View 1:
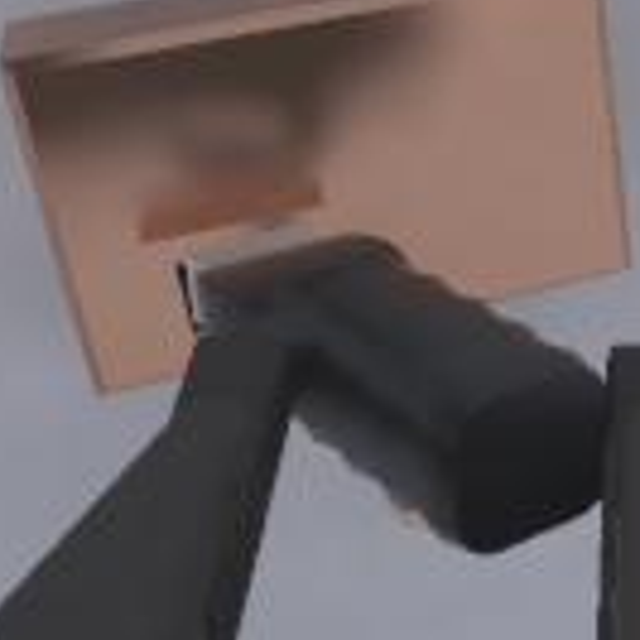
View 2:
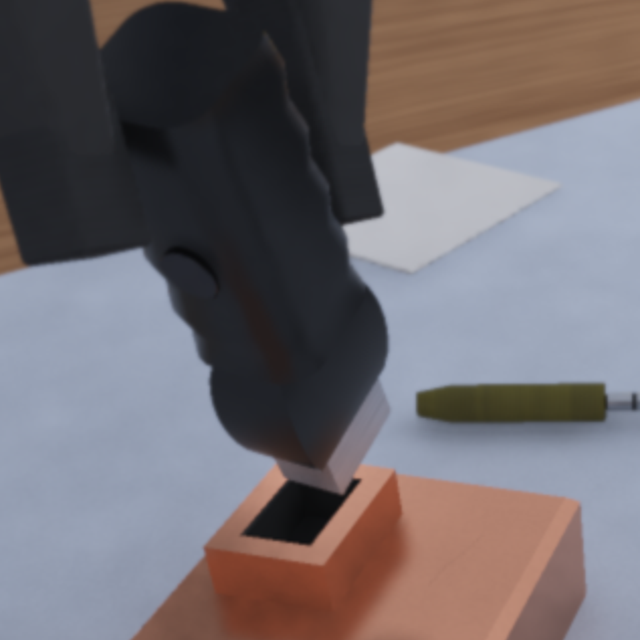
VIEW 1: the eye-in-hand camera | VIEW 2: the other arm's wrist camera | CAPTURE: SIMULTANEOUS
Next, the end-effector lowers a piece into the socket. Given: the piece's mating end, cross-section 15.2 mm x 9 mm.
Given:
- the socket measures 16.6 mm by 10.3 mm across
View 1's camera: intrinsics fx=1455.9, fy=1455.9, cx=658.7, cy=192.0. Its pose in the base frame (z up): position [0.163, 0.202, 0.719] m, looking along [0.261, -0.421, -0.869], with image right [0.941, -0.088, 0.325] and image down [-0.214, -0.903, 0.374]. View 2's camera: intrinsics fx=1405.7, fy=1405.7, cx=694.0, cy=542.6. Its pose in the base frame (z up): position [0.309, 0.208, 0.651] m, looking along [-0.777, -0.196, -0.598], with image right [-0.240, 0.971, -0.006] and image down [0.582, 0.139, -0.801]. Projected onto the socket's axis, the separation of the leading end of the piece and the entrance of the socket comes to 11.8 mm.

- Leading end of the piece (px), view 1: [244, 269]
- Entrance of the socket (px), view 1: [248, 285]
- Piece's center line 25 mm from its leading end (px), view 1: [336, 330]
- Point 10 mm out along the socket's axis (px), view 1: [254, 317]
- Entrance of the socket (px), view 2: [302, 506]
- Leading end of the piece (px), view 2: [339, 446]
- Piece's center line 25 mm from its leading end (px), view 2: [286, 327]
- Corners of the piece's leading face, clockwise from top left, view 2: [336, 400], [389, 414], [342, 494], [288, 479]
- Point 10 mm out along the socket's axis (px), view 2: [290, 449]
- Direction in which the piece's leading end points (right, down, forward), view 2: [0.05, 0.54, 0.84]
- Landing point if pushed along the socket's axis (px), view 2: [352, 514]
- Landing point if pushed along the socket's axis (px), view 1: [237, 233]
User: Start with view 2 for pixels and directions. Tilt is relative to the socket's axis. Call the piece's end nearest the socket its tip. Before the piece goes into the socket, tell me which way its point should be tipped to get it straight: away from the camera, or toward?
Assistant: Toward
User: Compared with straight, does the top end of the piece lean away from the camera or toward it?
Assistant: toward
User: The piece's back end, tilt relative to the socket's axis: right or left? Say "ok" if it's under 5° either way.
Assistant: Left
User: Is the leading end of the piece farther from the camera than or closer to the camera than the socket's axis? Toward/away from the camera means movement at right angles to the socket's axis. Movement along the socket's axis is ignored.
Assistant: Closer
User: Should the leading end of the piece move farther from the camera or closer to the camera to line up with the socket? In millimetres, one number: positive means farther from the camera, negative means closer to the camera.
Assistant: +4.3
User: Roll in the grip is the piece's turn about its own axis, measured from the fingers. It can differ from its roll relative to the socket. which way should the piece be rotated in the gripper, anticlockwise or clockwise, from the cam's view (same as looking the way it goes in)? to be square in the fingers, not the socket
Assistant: clockwise
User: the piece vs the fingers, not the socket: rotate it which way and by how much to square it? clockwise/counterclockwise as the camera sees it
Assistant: clockwise, 4°
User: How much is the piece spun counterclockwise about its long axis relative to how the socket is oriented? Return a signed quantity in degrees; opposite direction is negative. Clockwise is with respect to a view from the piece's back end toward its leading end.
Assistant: -6
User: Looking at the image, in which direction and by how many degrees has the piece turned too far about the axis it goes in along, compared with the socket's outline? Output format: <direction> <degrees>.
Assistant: clockwise 6
